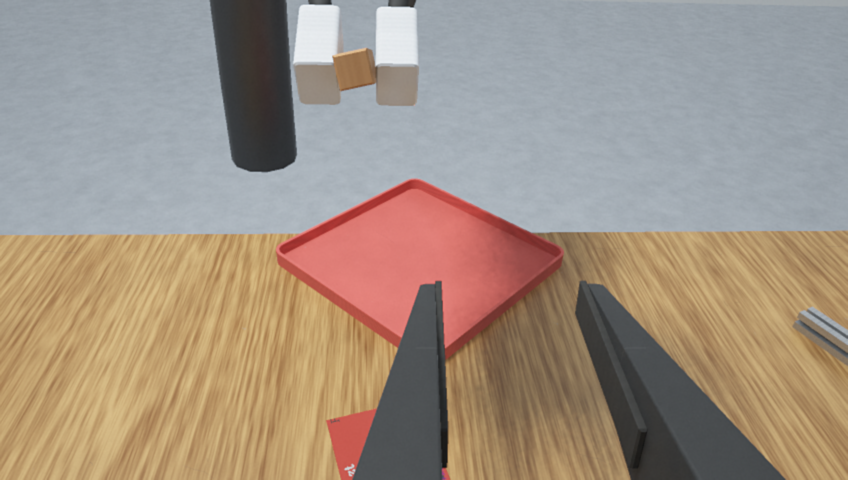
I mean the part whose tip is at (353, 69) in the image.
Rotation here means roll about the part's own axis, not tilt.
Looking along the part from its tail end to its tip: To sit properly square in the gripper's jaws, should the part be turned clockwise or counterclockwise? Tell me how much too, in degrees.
counterclockwise, 13°
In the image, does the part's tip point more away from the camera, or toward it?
toward
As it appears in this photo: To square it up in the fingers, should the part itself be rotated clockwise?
yes
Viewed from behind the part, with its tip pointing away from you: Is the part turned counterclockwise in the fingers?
no
